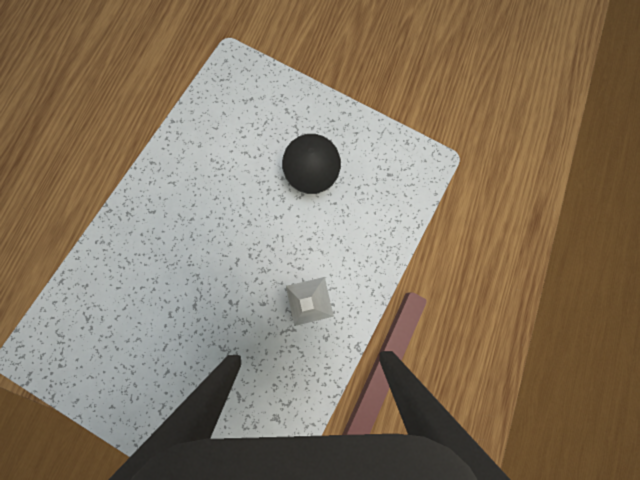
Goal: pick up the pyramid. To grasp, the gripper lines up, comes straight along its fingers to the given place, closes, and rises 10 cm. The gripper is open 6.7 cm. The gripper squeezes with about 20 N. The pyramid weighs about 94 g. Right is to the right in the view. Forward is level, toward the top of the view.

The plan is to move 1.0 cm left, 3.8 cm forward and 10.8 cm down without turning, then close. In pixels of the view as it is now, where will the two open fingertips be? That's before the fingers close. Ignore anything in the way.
[261, 287] and [339, 285]

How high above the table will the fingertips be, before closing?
9.7 cm

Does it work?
No
